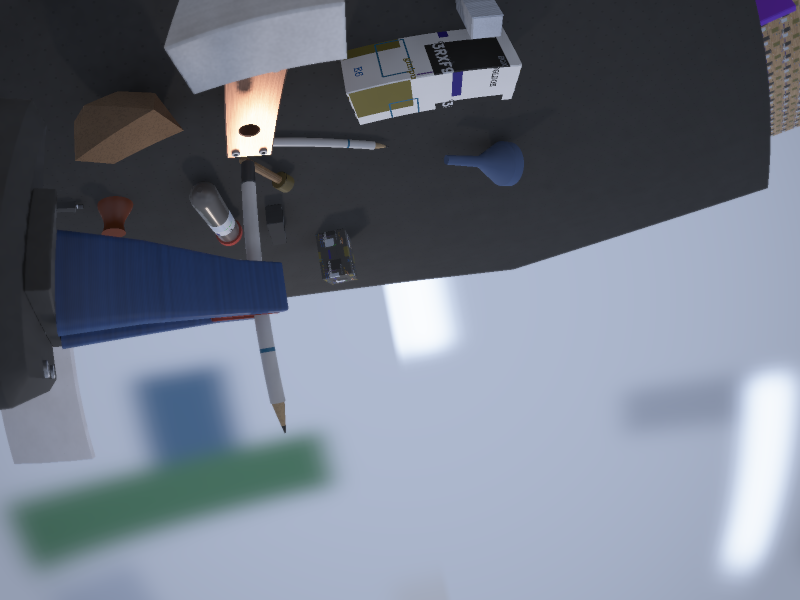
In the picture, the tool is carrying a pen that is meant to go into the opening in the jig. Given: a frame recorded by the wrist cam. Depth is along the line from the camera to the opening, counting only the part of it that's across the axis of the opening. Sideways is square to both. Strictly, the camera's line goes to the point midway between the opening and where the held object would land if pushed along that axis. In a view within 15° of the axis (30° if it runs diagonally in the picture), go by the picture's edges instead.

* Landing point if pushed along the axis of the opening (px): (247, 129)
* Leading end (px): (247, 162)
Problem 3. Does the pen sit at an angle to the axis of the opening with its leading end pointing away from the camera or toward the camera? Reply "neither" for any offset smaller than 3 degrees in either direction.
neither
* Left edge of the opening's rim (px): (239, 131)
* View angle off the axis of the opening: 54 degrees
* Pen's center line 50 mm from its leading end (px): (254, 257)
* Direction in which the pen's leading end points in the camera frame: [-0.19, -0.98, 0.08]
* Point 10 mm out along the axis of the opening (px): (249, 146)
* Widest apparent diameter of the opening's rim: 20 px
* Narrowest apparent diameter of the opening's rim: 12 px
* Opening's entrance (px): (249, 130)
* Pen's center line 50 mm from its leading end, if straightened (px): (254, 257)
